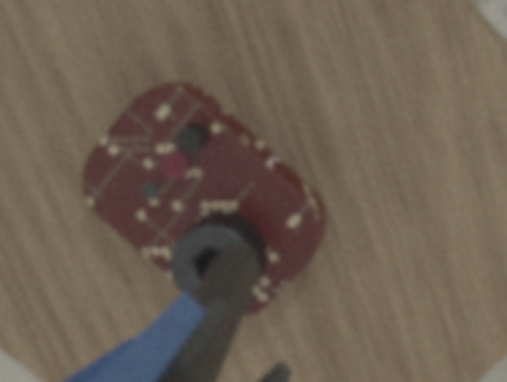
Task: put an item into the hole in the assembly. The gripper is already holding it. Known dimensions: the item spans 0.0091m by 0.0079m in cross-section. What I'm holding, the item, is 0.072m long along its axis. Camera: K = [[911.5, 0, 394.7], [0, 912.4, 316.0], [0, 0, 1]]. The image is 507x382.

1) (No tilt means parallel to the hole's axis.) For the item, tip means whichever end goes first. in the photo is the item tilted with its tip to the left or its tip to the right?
left

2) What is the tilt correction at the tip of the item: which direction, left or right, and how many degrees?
Right, 3°

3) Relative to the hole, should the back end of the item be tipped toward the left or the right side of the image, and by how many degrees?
Toward the left side, 3 degrees

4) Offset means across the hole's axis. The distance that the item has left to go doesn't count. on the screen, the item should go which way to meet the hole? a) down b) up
a

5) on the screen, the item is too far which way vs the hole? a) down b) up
b

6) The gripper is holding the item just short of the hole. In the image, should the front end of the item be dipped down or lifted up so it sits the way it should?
down

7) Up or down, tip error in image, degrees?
Up 3°

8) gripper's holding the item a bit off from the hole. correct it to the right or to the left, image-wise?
to the left

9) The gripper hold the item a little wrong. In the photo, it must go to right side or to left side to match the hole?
Left side

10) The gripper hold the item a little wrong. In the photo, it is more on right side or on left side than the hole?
Right side
